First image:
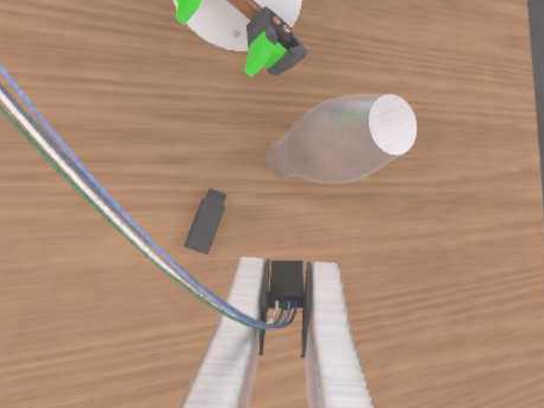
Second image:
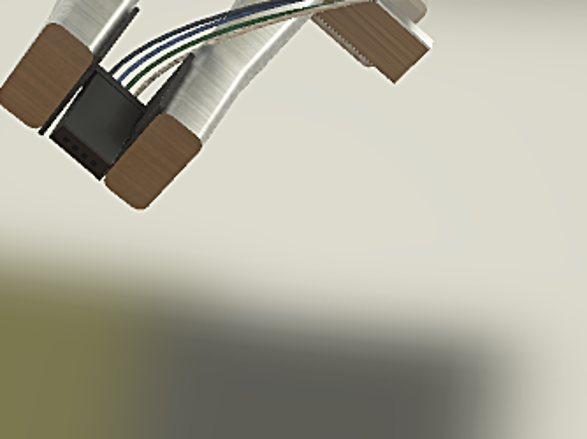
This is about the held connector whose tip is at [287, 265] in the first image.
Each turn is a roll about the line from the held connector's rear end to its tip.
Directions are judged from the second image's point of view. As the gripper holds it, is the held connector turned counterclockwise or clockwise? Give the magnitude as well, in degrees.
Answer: 4° clockwise
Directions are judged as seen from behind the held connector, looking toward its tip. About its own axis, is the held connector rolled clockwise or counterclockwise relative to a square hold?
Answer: counterclockwise
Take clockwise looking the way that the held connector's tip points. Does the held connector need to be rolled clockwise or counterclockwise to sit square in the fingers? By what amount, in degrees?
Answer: 4° clockwise
